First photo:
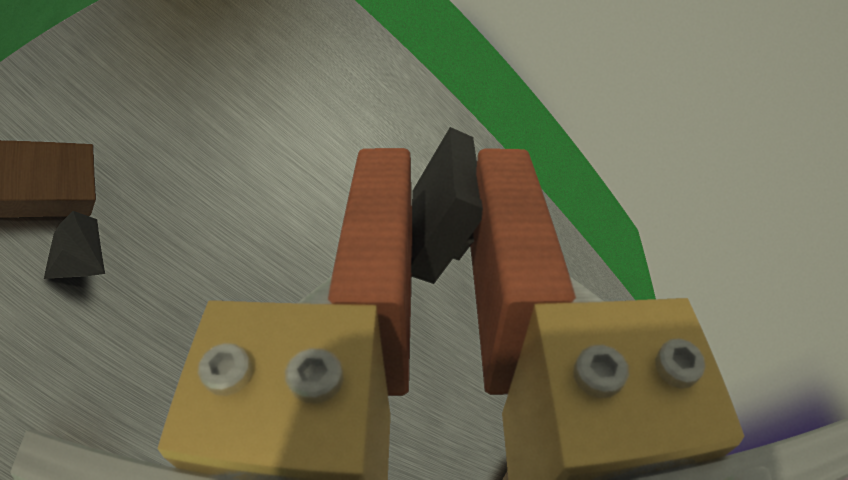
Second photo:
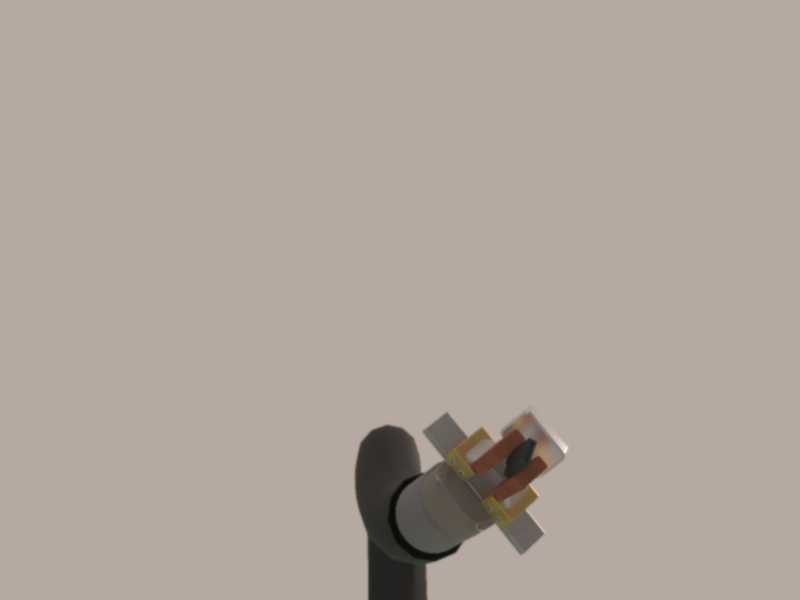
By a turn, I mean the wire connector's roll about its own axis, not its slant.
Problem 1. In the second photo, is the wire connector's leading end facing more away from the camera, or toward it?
toward
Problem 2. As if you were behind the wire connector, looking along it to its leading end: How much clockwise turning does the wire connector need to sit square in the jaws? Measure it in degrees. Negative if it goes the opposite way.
-26
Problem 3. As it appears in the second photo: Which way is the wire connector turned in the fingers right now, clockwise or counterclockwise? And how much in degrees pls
counterclockwise, 26°
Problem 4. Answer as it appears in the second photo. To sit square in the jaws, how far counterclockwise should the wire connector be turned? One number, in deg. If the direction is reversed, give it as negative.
-26
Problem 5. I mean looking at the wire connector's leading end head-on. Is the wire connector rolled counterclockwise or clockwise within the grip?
counterclockwise
